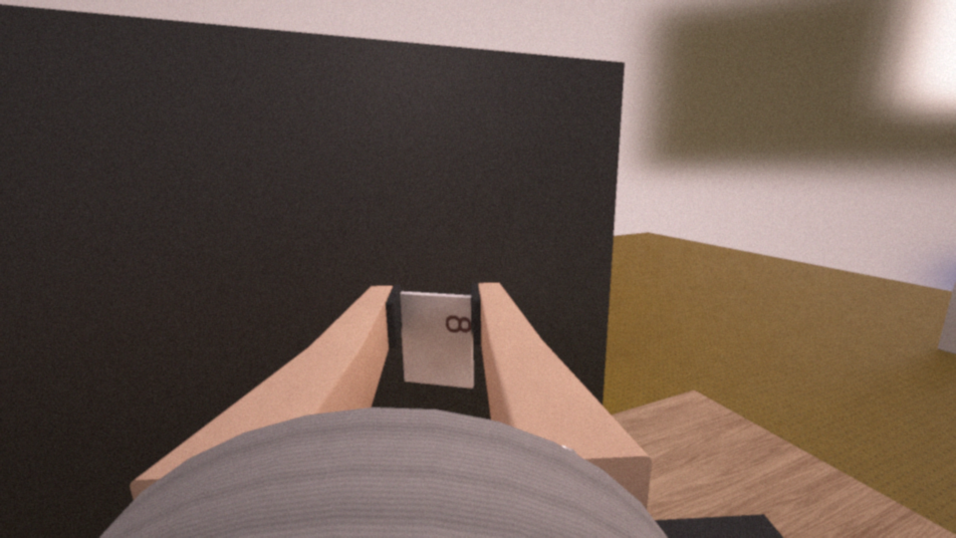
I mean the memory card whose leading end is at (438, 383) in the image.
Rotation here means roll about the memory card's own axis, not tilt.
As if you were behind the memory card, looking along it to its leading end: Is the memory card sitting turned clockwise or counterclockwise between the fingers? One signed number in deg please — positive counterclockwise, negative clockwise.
-16
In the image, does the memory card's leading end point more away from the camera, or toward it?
away
